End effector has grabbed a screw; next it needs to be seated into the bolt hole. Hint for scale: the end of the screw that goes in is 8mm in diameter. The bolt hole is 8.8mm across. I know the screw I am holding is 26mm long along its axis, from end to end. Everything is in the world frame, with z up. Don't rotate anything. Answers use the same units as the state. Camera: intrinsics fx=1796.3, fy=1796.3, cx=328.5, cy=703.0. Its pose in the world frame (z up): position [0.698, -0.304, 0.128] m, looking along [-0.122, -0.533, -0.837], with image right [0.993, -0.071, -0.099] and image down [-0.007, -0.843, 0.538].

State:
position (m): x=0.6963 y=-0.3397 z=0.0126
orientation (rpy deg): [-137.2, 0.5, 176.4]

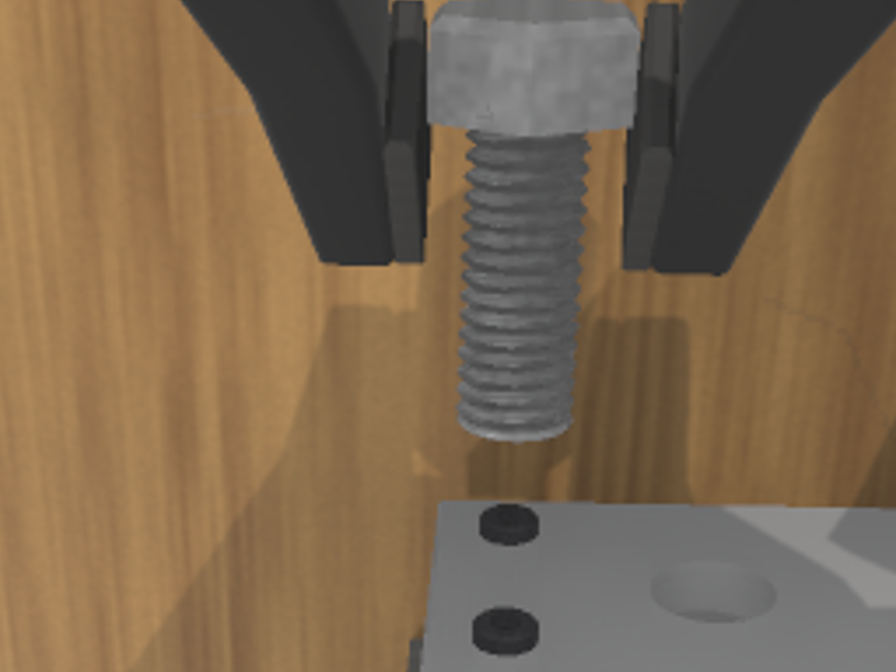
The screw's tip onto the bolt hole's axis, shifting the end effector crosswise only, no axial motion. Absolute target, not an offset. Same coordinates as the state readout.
x=0.7105 y=-0.3403 z=0.0136

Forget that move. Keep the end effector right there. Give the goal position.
x=0.6963 y=-0.3397 z=0.0126
